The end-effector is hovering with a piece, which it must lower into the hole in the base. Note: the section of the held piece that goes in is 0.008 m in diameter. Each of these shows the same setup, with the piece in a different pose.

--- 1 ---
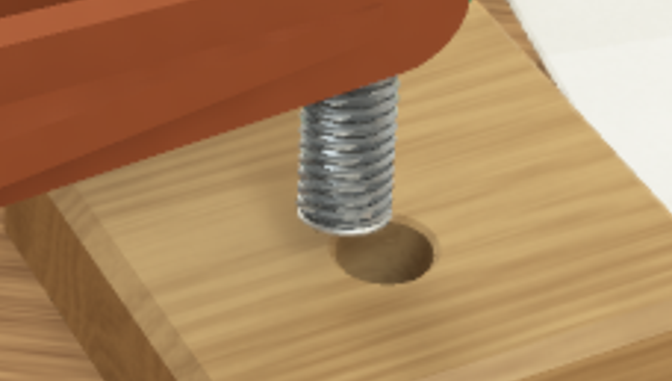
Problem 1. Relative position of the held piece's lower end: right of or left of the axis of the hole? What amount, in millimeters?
Left, 3.5 mm

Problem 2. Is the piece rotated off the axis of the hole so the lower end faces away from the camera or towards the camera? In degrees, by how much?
Towards, 11°

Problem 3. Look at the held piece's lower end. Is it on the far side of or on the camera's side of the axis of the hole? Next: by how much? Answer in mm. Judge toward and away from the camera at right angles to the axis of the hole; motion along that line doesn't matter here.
Camera's side, 1.4 mm

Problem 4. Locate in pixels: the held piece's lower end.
(343, 215)

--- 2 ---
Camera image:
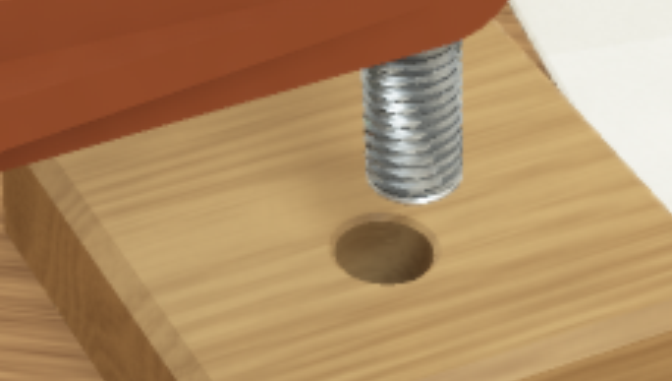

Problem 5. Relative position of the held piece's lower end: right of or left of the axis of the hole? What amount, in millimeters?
Right, 2.0 mm

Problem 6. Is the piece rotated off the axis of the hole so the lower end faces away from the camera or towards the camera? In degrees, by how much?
Away, 1°

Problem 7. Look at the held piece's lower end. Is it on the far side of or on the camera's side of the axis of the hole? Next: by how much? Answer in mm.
Camera's side, 3.4 mm

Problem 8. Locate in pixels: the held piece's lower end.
(414, 176)

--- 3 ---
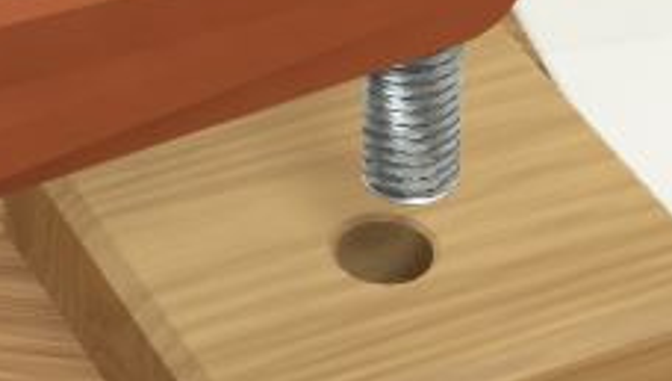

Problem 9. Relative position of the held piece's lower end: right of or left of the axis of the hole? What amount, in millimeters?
Right, 1.7 mm

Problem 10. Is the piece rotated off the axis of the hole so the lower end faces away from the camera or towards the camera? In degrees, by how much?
Towards, 3°

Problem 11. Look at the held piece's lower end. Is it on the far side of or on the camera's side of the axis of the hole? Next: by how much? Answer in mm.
Camera's side, 3.4 mm

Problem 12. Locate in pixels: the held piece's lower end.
(410, 180)

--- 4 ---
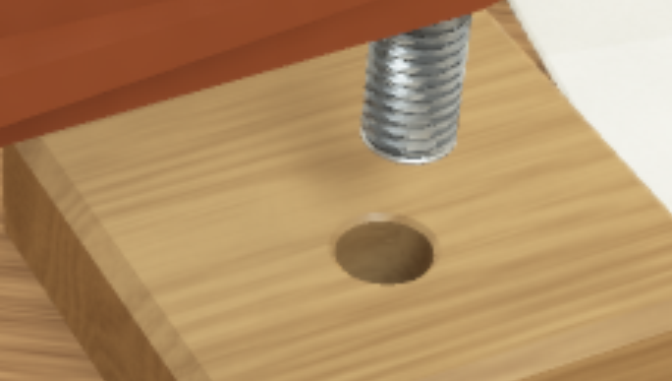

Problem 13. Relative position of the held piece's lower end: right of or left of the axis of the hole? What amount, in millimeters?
Right, 1.3 mm

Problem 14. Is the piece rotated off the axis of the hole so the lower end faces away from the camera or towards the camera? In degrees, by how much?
0°

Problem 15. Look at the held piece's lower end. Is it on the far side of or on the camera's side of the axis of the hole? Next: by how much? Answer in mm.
Camera's side, 0.6 mm

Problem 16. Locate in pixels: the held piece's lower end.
(407, 137)

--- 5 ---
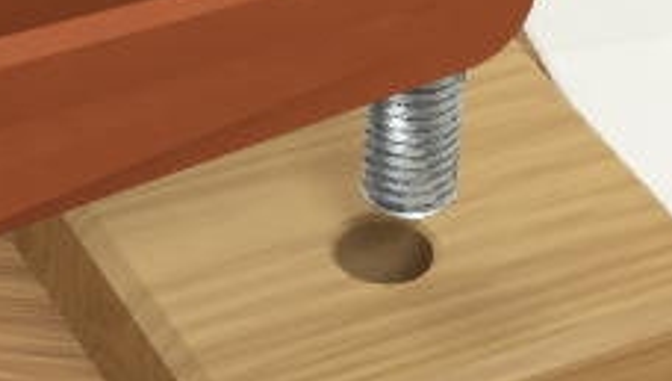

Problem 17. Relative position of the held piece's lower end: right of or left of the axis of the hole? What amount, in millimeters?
Right, 1.6 mm

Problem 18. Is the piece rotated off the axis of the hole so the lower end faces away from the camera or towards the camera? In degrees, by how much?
0°

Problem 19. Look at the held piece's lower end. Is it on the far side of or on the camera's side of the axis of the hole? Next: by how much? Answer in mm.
Far side, 1.1 mm

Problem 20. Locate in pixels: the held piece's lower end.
(407, 191)

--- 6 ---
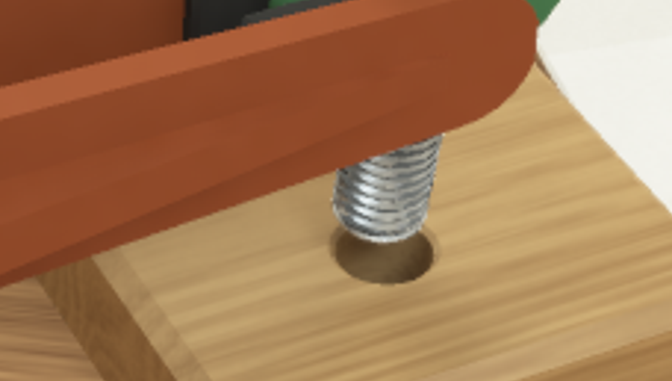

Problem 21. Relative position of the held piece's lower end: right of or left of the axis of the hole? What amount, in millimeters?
Left, 0.7 mm

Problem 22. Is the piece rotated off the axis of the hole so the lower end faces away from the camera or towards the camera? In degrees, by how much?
Away, 9°

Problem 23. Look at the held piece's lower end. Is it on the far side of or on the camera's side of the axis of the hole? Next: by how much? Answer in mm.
Camera's side, 1.4 mm

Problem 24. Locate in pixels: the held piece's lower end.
(378, 209)

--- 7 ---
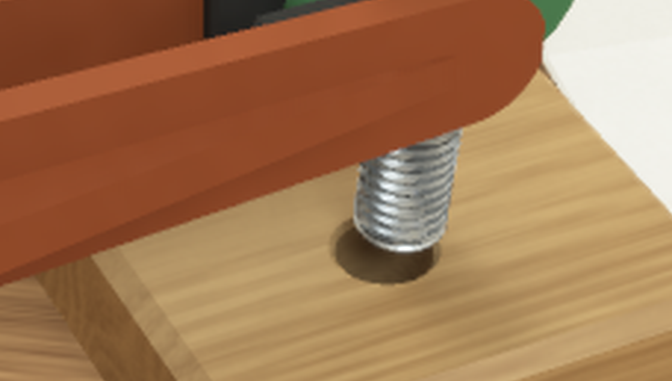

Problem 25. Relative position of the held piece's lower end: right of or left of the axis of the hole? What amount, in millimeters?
Right, 1.1 mm

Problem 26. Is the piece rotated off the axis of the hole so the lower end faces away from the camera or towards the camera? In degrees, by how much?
Away, 5°

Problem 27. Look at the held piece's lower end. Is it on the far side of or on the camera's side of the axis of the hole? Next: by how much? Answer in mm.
Far side, 1.9 mm

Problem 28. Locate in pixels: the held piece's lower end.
(399, 221)

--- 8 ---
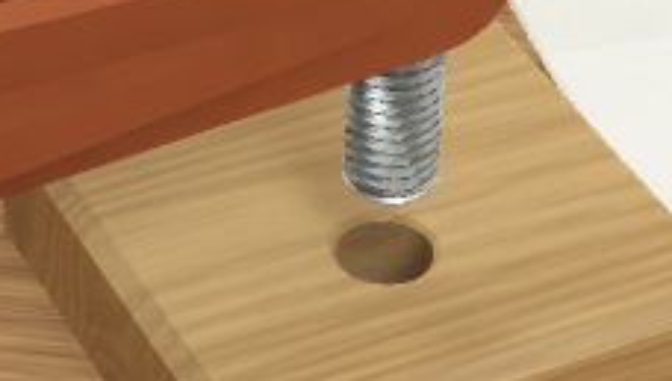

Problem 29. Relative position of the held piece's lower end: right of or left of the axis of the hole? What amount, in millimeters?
0.0 mm

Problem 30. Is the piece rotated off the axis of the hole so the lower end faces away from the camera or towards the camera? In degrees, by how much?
0°

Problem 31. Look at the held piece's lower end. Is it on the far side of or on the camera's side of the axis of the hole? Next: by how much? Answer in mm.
0.0 mm

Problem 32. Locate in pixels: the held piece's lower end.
(389, 176)
